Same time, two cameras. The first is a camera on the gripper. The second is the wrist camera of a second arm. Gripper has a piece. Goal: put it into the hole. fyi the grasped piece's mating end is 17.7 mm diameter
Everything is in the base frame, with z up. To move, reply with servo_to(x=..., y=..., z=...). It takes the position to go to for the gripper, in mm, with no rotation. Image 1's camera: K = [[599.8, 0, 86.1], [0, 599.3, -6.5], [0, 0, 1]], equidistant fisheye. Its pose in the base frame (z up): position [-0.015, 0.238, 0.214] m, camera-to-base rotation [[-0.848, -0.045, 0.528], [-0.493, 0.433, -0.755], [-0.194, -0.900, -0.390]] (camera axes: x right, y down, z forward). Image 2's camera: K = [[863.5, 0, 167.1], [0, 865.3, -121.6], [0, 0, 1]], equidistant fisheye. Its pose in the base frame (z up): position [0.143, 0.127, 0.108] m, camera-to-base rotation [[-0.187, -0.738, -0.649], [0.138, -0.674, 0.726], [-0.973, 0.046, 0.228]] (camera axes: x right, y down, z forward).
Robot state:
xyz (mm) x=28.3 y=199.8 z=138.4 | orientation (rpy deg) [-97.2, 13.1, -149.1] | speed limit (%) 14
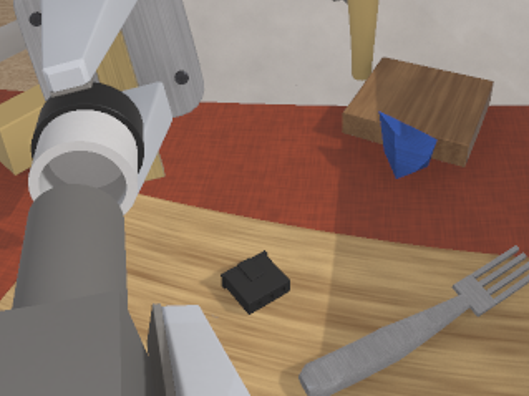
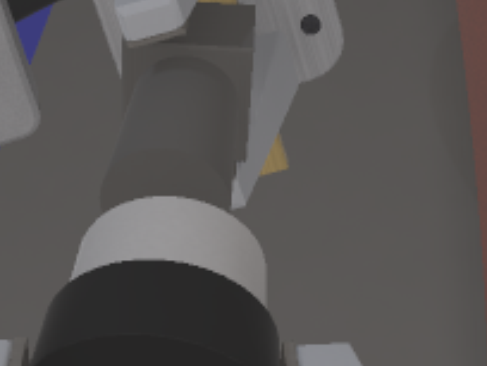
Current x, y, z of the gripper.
x=28.3 y=199.8 z=138.4
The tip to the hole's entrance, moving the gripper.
servo_to(x=35.1, y=187.4, z=134.5)
